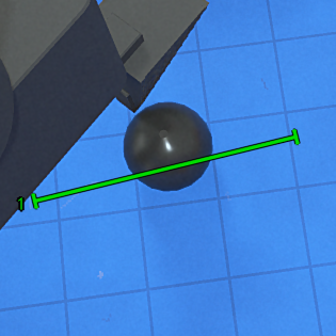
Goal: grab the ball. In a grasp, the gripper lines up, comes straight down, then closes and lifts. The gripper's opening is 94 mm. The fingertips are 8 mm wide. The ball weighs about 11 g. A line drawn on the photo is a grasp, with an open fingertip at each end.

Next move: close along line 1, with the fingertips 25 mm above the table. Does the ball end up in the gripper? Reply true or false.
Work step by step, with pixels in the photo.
Open fingertips: [34, 201] and [295, 136]
Way in: clear.
The fingers overlap it by 6 mm from their tips.
They meet a corner or a slope.
That's too steep for friction to hold.
Answer: false
